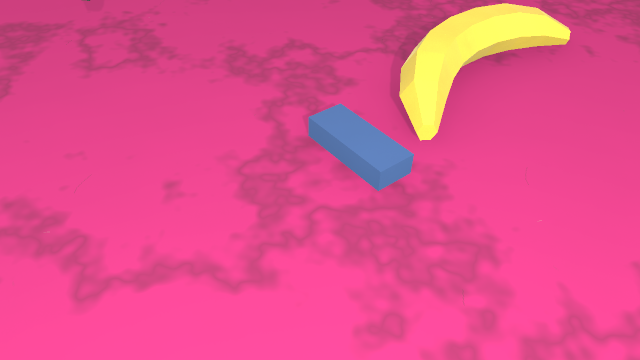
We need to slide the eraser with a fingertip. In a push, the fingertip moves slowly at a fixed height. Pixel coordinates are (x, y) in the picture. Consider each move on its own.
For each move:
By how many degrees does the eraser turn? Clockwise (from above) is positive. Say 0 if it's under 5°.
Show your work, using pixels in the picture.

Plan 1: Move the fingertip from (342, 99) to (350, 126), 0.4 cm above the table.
Center of mass: (358, 144)
Looking along the push, its line passes 0.1 cm right of the center of mass.
The fingertip meets that side 59° from head-on, so it slides along it, and the force ends up right of the center of mass.
That turns it counterclockwise.
Answer: -6

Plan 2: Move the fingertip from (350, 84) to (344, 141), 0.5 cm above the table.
Center of mass: (358, 144)
Looking along the push, its line passes 0.8 cm right of the center of mass.
Pushing on the right turns it counterclockwise.
Answer: -39

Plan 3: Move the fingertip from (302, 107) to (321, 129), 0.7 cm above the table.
Center of mass: (358, 144)
Looking along the push, its line passes 1.2 cm right of the center of mass.
Pushing on the right turns it counterclockwise.
Answer: -10

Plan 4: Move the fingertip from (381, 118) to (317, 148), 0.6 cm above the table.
Center of mass: (358, 144)
Looking along the push, its line passes 1.1 cm right of the center of mass.
Pushing on the right turns it counterclockwise.
Answer: -58
